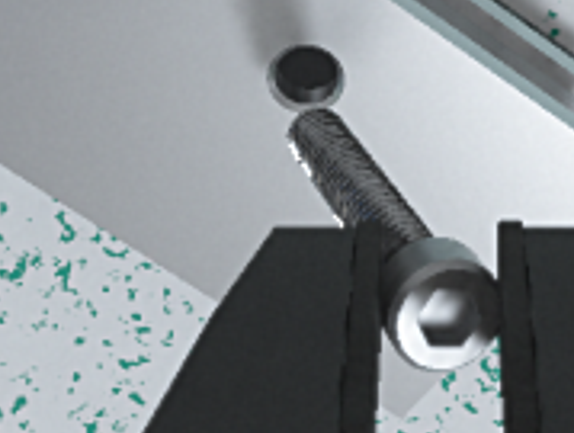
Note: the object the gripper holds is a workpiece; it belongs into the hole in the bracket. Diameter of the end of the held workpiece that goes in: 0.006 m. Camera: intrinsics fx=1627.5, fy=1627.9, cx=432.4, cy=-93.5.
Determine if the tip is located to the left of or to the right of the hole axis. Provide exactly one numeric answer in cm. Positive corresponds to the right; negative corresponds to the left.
0.18
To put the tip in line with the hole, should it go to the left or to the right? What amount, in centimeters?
left, 0.18 cm
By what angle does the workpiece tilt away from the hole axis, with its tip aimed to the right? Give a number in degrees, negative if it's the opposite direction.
-16
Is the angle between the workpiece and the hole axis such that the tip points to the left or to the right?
left
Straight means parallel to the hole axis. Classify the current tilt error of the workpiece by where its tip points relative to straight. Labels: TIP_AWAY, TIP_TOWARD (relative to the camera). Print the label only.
TIP_AWAY
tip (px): (315, 133)
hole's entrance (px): (306, 79)
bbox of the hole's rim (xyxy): [273, 50, 338, 108]
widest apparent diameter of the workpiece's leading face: 58 px
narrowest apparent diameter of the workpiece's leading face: 52 px
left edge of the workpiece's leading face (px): (287, 131)
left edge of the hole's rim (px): (273, 74)
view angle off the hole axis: 28°
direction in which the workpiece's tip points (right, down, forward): [-0.31, -0.20, 0.93]
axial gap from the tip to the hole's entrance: 0.99 cm
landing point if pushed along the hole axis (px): (322, 86)
